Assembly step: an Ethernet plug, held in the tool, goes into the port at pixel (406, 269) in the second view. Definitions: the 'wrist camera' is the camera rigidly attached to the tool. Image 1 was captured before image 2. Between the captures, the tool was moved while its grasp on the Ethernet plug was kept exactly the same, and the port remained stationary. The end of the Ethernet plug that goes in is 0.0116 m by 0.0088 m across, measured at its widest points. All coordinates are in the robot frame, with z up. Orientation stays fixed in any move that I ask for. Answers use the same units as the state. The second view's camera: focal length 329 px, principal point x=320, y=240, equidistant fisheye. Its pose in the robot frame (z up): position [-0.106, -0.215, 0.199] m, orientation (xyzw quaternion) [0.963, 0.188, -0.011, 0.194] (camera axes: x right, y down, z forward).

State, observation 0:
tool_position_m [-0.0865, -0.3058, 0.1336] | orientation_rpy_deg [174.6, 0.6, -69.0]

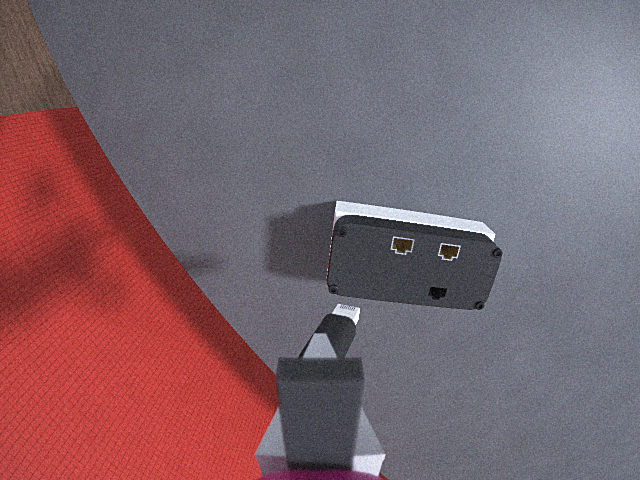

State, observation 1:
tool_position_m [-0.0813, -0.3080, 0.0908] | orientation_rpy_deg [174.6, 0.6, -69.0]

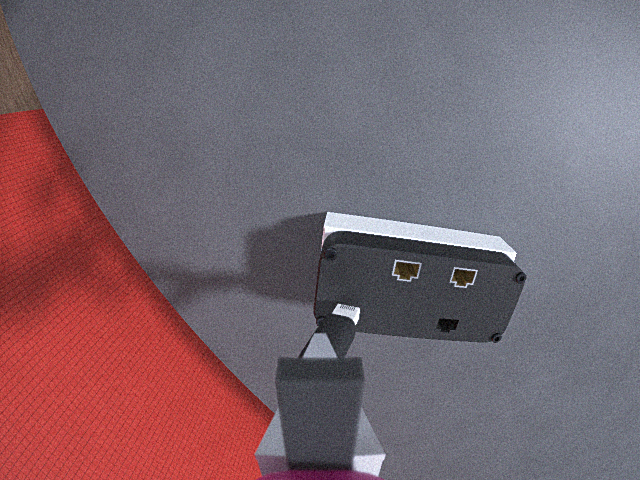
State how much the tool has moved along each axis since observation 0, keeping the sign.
[0.0052, -0.0022, -0.0428]

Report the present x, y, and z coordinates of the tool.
[-0.0813, -0.3080, 0.0908]

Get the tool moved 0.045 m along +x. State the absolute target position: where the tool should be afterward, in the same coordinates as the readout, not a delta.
[-0.0363, -0.3080, 0.0908]
